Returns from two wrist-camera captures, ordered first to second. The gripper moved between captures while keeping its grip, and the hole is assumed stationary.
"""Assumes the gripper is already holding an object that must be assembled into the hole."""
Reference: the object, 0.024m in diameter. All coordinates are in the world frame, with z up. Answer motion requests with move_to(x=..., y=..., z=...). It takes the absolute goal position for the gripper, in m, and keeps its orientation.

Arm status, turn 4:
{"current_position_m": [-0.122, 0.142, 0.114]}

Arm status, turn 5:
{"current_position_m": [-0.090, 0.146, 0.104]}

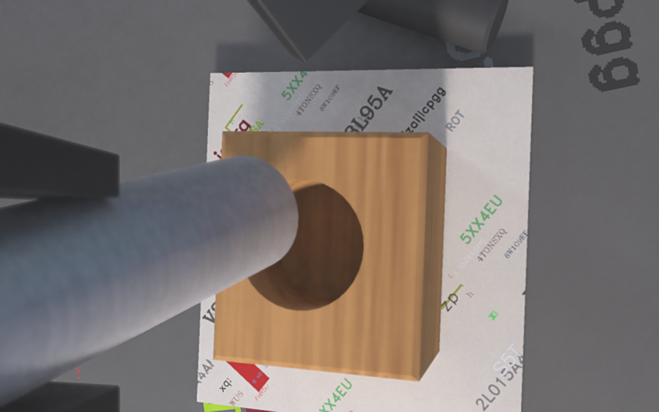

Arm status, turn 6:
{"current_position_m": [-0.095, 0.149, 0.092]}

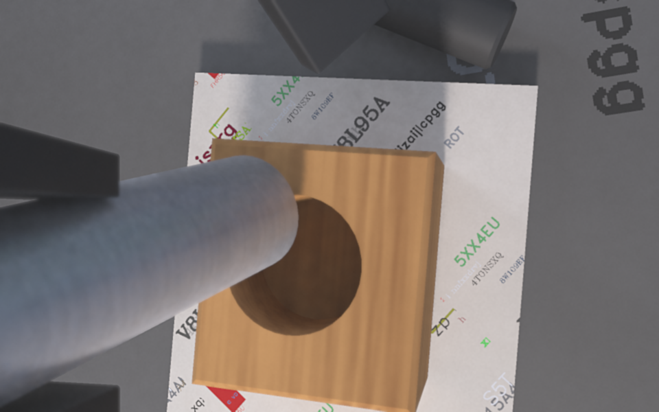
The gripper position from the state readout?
[-0.095, 0.149, 0.092]
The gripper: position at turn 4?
[-0.122, 0.142, 0.114]
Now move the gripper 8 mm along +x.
move_to(x=-0.087, y=0.149, z=0.092)
